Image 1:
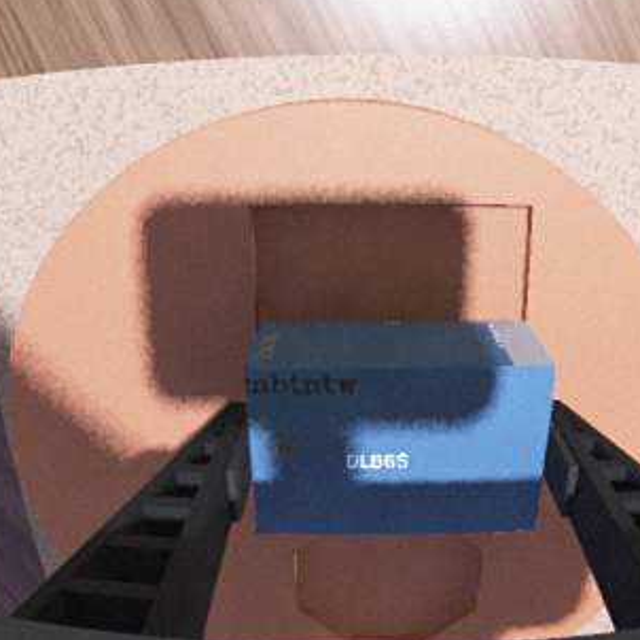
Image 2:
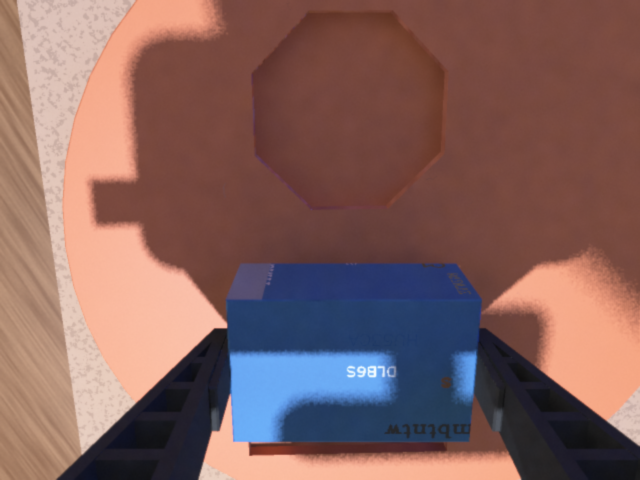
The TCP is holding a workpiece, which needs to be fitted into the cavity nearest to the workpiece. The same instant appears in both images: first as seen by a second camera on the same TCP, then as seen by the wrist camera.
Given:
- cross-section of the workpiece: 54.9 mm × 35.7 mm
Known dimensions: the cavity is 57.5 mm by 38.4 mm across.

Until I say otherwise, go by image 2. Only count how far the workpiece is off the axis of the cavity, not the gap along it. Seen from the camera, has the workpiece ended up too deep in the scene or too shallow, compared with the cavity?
Too shallow

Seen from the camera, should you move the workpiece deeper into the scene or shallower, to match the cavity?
Deeper

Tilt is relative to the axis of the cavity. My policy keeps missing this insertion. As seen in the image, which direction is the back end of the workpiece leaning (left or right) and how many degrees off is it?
Left, 1.5 degrees

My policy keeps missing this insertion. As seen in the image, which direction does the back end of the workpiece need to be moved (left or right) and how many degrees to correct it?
Right, 1.5 degrees

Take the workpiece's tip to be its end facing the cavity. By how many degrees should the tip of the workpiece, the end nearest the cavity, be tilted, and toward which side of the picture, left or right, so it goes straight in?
1.5° to the left
